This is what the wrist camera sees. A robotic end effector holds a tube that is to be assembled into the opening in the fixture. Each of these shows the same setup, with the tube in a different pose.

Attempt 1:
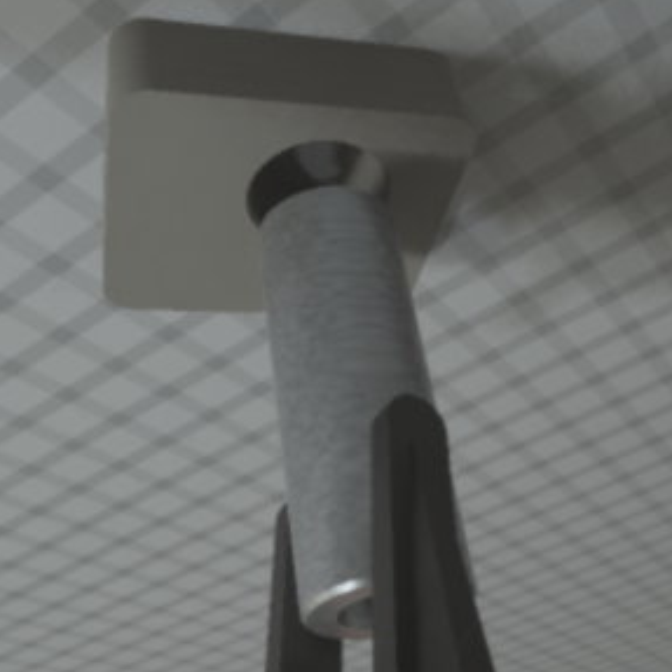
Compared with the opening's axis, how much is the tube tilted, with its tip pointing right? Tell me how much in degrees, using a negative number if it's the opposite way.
1
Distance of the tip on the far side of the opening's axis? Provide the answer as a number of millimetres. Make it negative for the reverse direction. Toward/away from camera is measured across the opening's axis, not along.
0
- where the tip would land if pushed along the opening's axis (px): [319, 196]
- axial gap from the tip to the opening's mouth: 10 mm

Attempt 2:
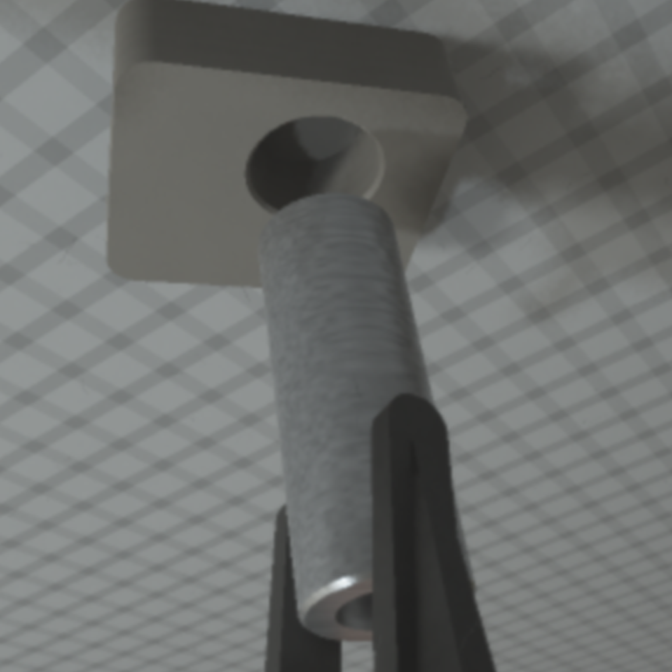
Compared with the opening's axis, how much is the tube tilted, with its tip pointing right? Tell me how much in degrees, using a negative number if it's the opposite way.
0
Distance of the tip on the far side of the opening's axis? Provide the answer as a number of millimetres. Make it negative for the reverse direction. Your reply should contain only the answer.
0
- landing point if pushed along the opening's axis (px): [314, 171]
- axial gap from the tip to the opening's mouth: 19 mm

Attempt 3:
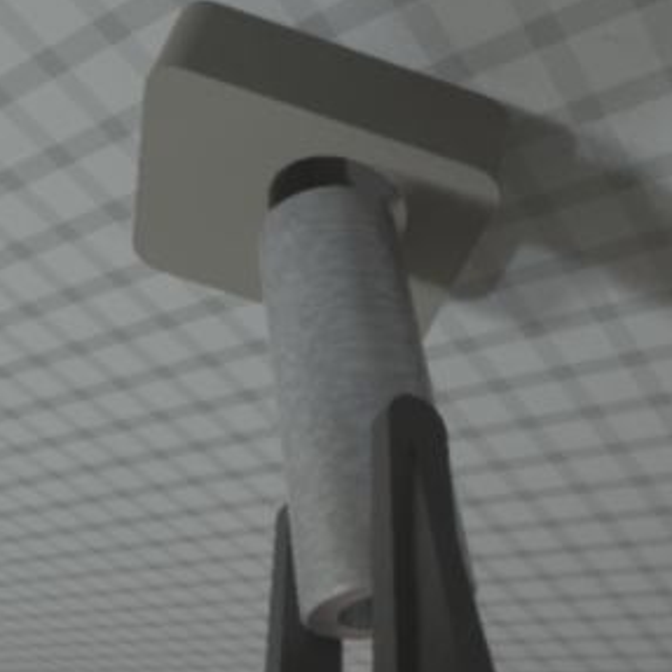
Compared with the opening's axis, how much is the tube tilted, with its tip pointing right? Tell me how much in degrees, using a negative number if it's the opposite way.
-20
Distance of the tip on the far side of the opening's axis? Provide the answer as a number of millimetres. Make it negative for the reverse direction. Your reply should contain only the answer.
-2
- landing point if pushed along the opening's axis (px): [336, 204]
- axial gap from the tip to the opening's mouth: 8 mm

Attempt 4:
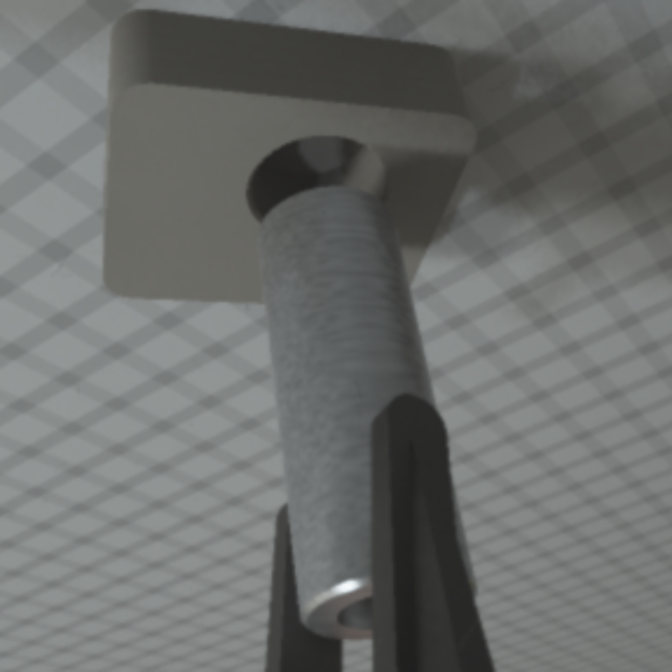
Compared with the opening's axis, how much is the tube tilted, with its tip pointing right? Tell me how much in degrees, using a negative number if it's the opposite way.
0
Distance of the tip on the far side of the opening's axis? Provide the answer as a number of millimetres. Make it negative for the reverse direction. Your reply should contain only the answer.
0
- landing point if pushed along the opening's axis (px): [319, 190]
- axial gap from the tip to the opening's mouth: 11 mm

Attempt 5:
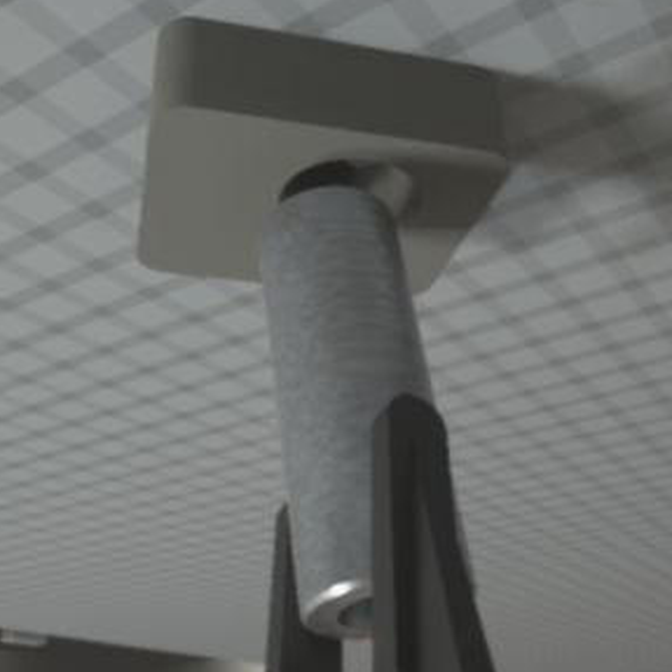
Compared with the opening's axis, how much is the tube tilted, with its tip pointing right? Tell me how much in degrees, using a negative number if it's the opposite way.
-7
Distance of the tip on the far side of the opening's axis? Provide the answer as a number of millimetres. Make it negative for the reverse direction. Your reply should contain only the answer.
-6
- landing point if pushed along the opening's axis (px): [326, 185]
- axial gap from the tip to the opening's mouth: 11 mm

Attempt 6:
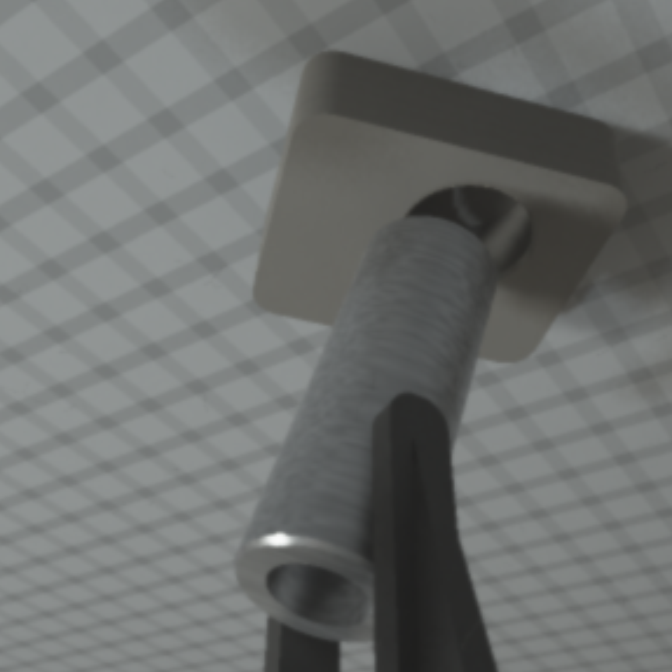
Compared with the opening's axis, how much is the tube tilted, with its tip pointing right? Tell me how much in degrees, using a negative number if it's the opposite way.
12
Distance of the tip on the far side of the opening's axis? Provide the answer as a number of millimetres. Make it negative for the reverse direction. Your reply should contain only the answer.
-5
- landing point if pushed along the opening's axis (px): [430, 220]
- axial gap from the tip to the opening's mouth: 14 mm

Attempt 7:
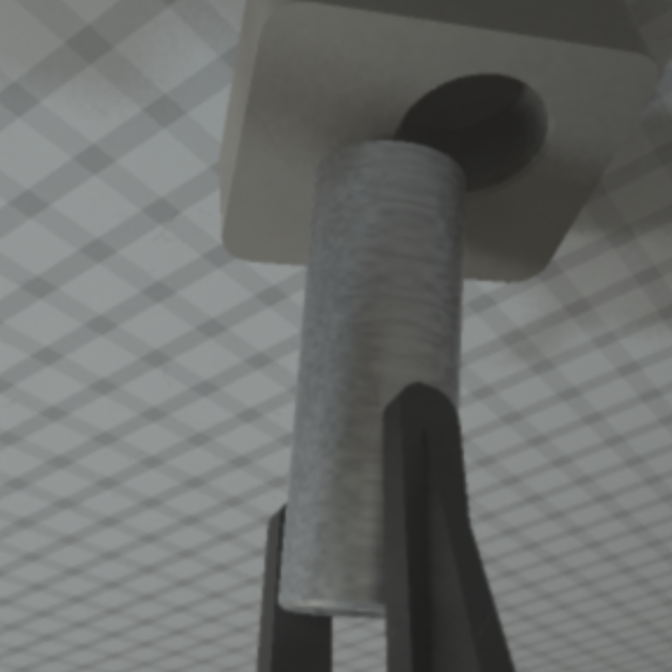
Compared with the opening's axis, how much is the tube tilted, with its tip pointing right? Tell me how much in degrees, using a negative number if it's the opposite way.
13
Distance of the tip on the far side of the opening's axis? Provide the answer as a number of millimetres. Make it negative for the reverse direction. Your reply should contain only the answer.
0
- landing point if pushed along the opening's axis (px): [386, 163]
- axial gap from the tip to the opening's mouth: 4 mm

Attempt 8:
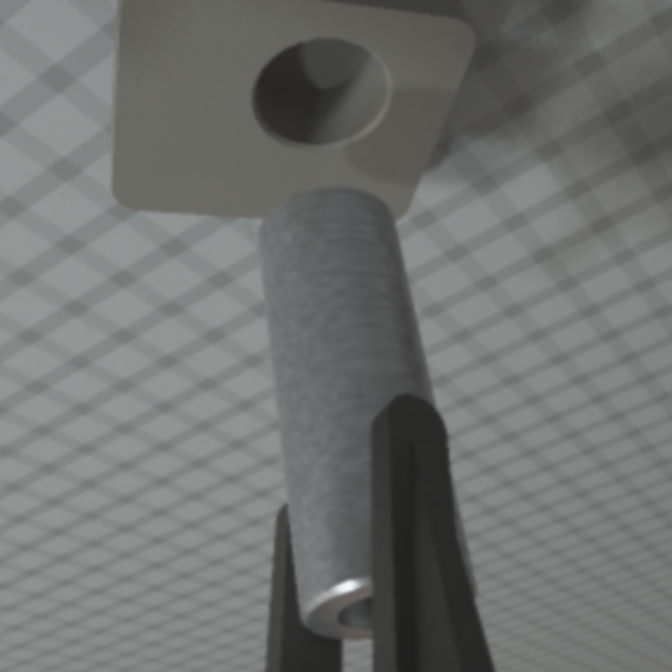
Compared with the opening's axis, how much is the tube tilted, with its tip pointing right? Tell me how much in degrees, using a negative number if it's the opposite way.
0
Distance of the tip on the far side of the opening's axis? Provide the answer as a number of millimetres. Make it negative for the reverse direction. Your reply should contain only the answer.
5
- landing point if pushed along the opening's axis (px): [307, 123]
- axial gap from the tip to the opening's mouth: 29 mm
